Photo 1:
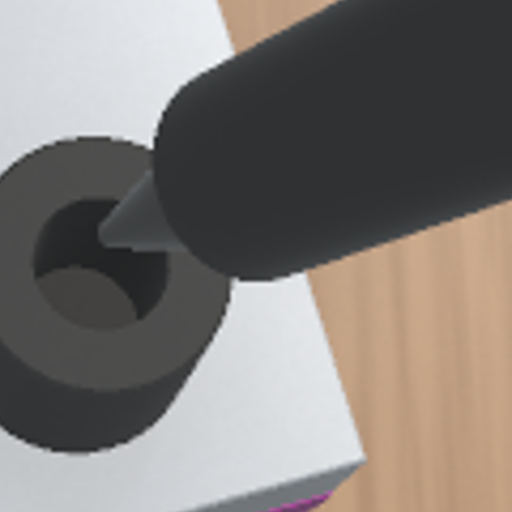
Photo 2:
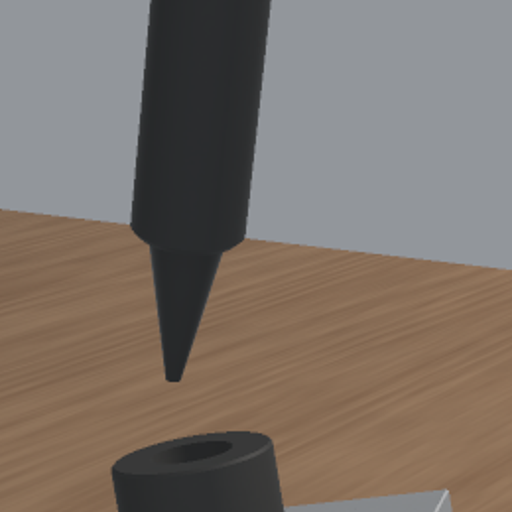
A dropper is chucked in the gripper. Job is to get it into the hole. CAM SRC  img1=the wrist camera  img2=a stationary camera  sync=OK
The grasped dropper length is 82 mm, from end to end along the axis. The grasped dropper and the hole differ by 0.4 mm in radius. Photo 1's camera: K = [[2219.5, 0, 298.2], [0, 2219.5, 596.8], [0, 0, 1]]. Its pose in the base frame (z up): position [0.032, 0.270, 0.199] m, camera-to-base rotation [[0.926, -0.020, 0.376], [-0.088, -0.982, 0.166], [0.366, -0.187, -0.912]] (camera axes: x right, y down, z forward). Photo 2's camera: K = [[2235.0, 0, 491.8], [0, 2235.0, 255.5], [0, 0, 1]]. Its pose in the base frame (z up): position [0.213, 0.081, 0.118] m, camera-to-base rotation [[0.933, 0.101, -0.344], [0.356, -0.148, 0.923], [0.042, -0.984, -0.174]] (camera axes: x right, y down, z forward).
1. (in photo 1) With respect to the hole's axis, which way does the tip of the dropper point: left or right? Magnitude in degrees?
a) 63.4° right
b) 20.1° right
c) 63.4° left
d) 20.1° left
d
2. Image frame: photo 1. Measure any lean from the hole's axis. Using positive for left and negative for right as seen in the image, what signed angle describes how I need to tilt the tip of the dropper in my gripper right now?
-20.1°
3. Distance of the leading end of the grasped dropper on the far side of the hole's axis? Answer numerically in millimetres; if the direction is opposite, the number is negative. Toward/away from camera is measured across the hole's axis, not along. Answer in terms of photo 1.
-0.8
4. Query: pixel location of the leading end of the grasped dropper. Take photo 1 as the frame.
(110, 234)
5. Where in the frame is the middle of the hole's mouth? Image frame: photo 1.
(101, 263)
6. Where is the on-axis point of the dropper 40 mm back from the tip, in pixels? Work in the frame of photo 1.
(420, 100)
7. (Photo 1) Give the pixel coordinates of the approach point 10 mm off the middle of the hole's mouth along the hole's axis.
(116, 224)
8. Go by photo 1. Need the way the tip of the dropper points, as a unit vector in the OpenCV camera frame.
[-0.52, 0.05, 0.85]
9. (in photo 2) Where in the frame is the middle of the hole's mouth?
(191, 452)
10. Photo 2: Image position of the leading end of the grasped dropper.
(173, 379)
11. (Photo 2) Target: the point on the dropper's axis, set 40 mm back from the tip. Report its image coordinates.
(203, 75)
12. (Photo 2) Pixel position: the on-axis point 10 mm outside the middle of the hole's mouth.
(178, 375)
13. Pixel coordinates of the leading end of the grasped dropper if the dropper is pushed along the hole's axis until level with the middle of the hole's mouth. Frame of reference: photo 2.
(185, 453)
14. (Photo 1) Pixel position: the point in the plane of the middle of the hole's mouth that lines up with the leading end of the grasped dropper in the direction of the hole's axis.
(95, 272)
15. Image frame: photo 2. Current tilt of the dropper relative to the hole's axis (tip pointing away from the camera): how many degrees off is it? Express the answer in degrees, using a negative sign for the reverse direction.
15.0
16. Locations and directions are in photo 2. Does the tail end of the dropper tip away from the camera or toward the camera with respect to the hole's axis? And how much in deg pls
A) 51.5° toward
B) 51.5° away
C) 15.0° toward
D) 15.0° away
C
